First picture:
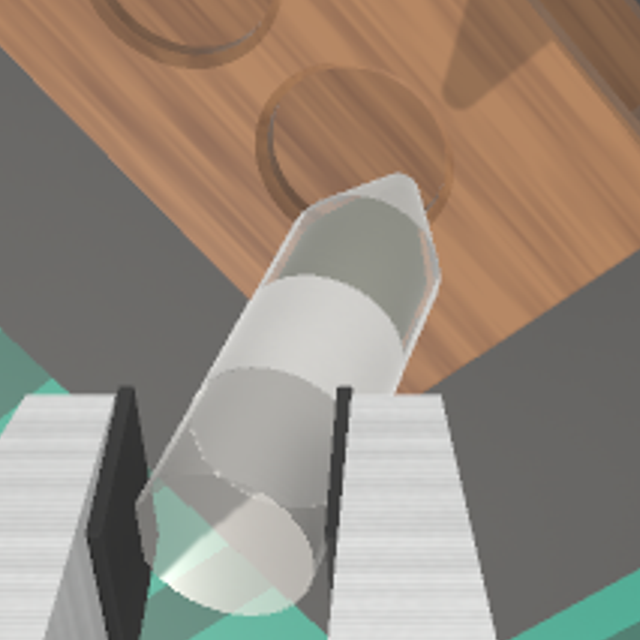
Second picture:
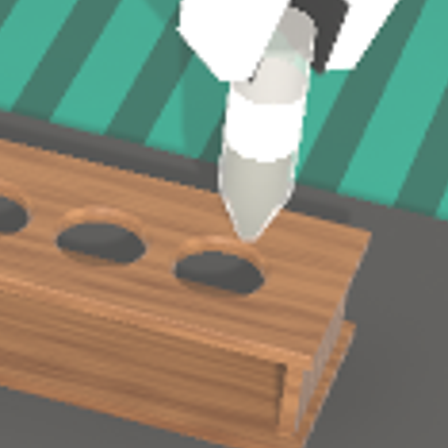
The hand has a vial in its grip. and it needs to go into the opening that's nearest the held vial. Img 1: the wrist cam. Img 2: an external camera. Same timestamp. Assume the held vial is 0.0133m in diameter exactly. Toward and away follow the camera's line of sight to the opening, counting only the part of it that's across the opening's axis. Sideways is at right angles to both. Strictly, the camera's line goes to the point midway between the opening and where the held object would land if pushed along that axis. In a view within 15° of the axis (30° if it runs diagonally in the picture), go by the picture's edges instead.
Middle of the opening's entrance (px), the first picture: [354, 159]
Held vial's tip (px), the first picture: [400, 189]
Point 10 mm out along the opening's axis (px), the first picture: [328, 209]
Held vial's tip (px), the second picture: [247, 236]
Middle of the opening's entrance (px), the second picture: [219, 266]
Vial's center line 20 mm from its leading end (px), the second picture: [259, 151]
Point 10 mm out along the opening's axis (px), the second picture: [225, 221]
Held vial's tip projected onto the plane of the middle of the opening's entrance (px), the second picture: [244, 259]
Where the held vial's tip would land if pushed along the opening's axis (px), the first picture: [412, 163]

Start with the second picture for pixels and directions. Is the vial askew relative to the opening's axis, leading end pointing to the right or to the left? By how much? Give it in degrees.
0°

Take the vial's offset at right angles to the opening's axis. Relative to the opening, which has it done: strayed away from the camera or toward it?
away

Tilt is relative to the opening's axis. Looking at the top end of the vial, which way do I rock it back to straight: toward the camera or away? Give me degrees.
Away from the camera, 6°

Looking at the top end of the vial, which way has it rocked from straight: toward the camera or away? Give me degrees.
Toward the camera, 6°

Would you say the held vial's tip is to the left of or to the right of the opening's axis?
Right

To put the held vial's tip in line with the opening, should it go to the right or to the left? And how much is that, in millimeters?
4 mm left

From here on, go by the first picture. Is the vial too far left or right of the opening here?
right
